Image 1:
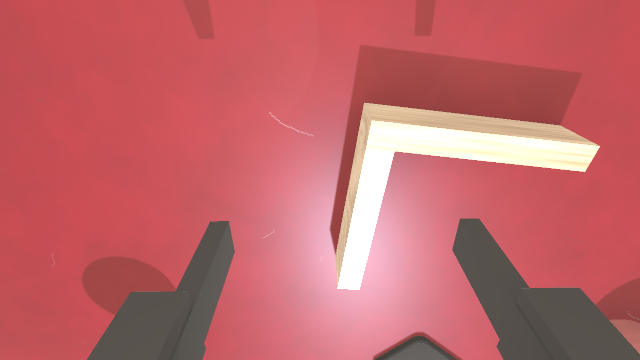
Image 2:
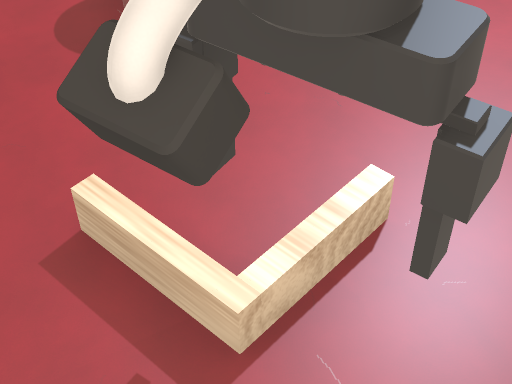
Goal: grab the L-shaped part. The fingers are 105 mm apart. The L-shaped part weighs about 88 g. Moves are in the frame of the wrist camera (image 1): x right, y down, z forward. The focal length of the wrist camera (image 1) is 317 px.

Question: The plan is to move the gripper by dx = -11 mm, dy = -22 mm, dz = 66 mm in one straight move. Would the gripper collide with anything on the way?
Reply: No
